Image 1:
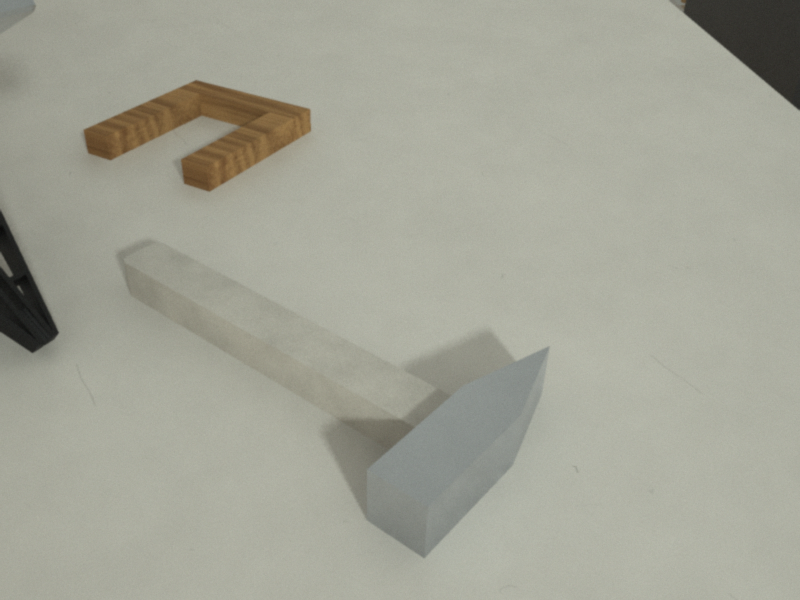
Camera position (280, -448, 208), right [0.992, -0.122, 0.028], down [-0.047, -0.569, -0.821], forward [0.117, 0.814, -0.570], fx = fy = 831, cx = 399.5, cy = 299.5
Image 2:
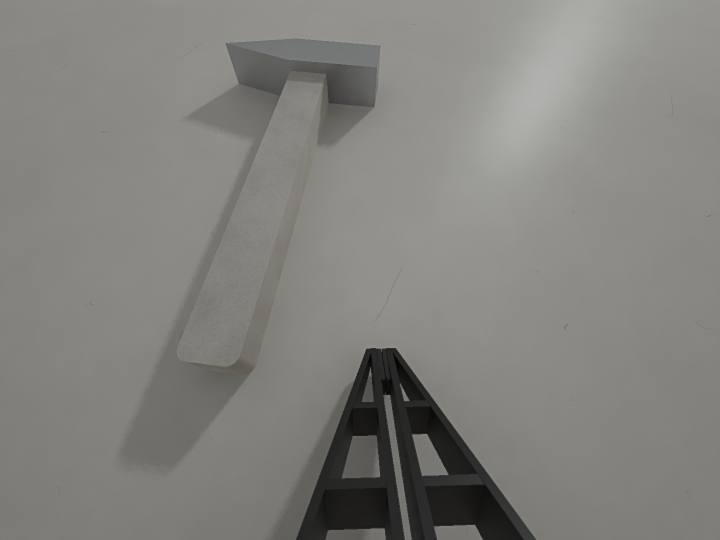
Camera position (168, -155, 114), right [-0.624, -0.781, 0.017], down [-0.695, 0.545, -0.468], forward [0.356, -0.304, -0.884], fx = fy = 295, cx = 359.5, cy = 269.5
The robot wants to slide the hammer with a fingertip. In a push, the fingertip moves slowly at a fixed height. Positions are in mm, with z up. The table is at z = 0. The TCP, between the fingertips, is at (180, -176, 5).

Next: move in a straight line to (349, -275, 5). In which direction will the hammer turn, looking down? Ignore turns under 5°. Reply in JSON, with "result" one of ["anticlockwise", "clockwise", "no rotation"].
{"result": "anticlockwise"}

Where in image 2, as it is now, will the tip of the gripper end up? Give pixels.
(328, 59)
